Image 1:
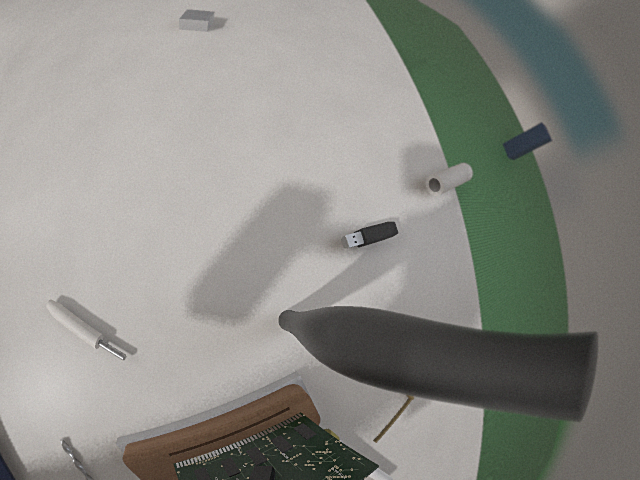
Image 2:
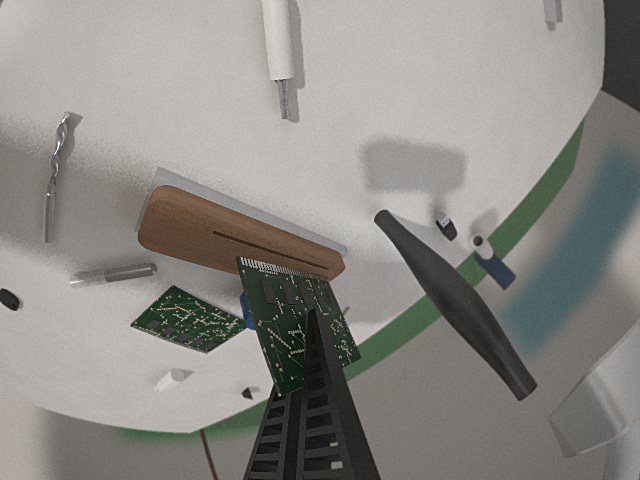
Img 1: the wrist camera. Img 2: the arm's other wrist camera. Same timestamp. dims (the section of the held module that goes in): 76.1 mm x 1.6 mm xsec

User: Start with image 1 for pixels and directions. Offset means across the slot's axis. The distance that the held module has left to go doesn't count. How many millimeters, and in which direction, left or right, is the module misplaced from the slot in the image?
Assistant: 5.8 mm, right
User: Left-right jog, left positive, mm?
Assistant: 5.8 mm
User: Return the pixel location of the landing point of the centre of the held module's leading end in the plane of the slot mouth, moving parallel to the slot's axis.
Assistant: (237, 432)
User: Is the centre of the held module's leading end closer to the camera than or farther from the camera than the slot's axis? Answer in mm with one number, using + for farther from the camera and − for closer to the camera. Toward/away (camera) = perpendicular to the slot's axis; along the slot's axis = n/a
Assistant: -1.4
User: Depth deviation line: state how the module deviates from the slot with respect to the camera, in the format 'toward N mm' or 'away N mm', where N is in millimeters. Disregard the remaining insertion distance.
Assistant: toward 1.4 mm
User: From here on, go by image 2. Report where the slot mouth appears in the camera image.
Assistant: (279, 254)
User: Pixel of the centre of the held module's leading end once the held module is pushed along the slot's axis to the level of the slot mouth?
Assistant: (287, 257)
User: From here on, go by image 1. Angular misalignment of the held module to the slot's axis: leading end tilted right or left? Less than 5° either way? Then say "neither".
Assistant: Left
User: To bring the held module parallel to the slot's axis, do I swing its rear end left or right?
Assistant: Left
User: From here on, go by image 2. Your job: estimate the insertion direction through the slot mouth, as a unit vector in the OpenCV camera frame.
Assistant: [-0.27, -0.73, 0.63]
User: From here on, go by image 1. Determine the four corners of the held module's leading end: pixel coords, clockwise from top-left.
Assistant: (176, 462), (298, 413), (298, 415), (177, 464)
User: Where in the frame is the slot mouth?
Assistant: (227, 435)
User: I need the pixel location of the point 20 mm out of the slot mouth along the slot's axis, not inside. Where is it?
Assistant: (234, 460)
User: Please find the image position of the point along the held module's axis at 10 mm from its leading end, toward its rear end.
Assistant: (248, 452)
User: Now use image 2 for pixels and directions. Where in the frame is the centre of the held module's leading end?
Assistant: (290, 269)
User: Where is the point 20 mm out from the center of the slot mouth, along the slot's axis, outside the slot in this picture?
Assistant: (286, 286)
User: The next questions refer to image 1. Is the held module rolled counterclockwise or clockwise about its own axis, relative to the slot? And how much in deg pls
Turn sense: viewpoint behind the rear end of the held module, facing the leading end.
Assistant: 10° clockwise
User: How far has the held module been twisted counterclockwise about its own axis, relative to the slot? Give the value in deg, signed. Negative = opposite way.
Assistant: -10
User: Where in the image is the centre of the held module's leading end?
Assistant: (240, 441)
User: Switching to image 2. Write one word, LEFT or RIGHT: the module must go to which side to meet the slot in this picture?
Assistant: LEFT
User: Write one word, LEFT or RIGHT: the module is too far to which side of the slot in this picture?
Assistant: RIGHT
